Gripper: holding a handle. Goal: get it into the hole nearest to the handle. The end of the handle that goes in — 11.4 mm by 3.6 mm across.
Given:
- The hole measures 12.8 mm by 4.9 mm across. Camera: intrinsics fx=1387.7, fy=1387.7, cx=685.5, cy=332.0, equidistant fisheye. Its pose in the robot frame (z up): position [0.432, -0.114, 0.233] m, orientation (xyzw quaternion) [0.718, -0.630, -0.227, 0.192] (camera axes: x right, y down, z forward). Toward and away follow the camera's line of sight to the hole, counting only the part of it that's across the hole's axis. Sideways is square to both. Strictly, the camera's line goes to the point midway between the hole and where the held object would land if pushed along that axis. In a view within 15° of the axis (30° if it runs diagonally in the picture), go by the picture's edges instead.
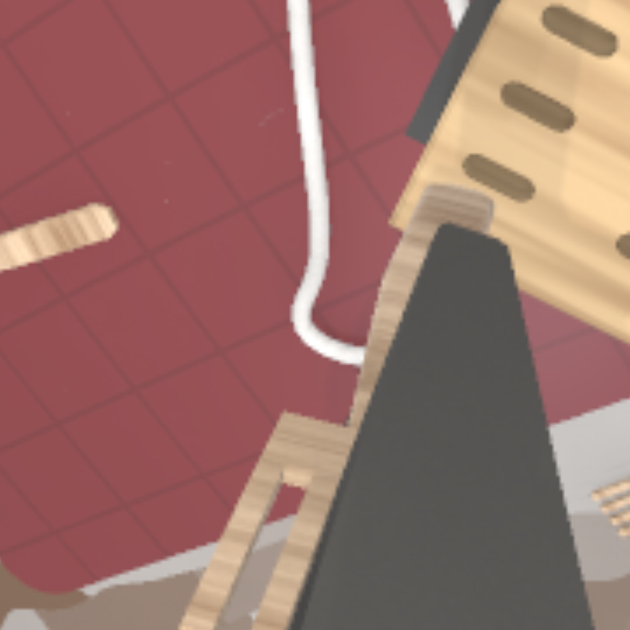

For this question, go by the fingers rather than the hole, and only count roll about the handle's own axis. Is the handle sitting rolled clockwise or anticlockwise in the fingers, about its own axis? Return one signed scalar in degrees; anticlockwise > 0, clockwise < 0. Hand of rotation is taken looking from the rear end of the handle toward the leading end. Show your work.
Across its leading end, its midline runs from (440, 187) to (483, 198)
Square in the fingers, that would run from (442, 183) to (481, 202)
So it's rolled about 13° anticlockwise
Final answer: 13
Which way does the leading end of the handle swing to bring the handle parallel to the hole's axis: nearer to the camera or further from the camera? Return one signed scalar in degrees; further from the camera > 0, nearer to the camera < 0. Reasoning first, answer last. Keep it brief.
Leading end at (462, 193)
10 mm back along its center line: (454, 212)
If it were straight, that would be at (447, 225)
The difference has a component of 13.2 px nearer to the camera
At about 5.62 px/mm, that's 13.2 / 5.62 = 2.3 mm
Its rear end leans asin(2.3 / 10) = 13° that way, so its leading end points further from the camera
Final answer: -13
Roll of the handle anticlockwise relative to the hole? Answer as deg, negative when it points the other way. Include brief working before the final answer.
Across its leading end, its midline runs from (440, 187) to (483, 198)
Matched to the hole, that would run from (442, 183) to (481, 202)
So it's rolled about 13° anticlockwise
Final answer: 13
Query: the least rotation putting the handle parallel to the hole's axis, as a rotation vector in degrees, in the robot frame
[-6, -12, 0]
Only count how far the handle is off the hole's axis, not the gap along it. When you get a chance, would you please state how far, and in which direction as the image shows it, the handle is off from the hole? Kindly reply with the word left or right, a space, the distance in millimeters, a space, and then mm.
left 4.4 mm
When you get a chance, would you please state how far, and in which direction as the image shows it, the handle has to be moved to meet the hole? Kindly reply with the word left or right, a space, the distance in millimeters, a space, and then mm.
right 4.4 mm
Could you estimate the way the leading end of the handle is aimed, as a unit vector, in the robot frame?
[-0.21, 0.10, -0.97]
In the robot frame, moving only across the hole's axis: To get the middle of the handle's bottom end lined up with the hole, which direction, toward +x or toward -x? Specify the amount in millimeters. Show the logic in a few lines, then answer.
Move to the right ≈ 4.4 mm, along [-0.33, -0.94, 0.00]
Move further from the camera ≈ 0.5 mm, along [-0.94, 0.33, 0.00]
x: 4.4 × -0.33 + 0.5 × -0.94 = -1.9 mm
Final answer: -x, 1.9 mm
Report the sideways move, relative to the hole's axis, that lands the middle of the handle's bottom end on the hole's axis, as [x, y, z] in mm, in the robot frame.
[-1.9, -4.0, 0.0]
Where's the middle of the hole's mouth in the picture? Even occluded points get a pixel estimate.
(498, 178)
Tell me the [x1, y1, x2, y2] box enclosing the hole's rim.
[462, 154, 534, 201]
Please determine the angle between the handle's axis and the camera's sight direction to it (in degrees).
18°
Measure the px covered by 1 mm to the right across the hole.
6.1
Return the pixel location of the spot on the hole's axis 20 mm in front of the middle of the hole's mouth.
(472, 240)
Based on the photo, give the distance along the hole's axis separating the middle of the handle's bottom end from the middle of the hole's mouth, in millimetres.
9.6 mm
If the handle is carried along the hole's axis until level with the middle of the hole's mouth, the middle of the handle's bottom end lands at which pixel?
(475, 164)
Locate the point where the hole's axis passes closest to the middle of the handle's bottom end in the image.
(486, 206)
